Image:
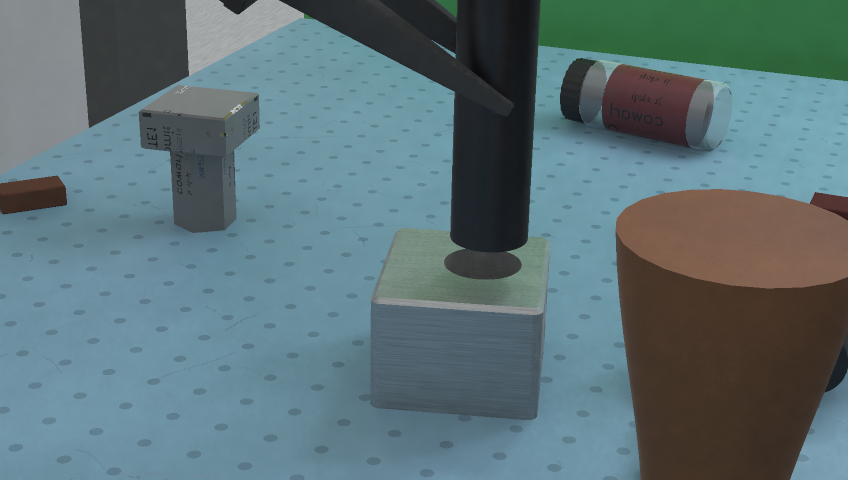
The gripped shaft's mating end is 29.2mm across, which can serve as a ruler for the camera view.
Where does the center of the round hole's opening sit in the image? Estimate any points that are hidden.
[482, 263]
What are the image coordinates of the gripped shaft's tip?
[488, 236]
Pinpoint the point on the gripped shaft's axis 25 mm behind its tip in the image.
[491, 174]
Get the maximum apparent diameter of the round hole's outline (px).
78 px
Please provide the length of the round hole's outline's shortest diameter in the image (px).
32 px
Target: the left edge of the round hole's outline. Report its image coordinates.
[443, 261]
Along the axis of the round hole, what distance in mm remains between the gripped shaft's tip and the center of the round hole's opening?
14.8 mm
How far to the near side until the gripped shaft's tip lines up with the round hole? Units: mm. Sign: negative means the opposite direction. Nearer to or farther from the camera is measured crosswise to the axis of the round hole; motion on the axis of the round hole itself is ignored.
-8.6
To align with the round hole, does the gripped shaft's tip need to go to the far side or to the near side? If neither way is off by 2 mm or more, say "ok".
Far side
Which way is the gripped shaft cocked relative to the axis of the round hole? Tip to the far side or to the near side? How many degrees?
0°
